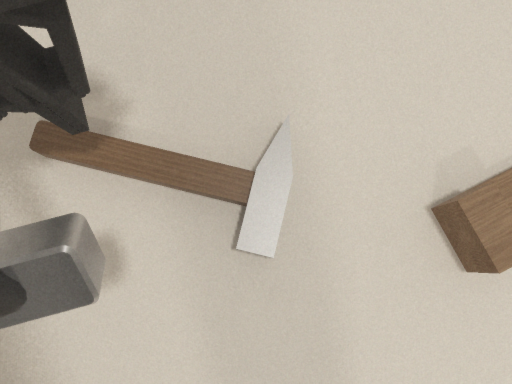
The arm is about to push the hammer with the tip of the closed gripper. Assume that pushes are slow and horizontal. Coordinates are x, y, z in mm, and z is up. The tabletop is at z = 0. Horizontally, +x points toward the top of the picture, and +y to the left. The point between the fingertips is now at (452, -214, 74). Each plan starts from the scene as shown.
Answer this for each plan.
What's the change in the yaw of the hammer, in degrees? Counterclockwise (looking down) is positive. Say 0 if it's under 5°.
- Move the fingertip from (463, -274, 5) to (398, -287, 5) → 49
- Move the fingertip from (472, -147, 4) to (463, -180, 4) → 0
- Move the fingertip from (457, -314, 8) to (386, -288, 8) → 58
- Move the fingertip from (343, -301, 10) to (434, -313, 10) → -20
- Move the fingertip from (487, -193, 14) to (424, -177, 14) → 19
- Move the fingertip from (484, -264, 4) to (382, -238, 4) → 46
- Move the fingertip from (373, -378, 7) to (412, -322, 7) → 0
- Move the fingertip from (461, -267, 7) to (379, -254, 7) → 53
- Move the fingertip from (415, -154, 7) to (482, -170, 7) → -15
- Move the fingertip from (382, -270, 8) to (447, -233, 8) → -17
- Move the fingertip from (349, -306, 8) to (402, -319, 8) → 0
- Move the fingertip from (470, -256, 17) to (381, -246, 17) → 48
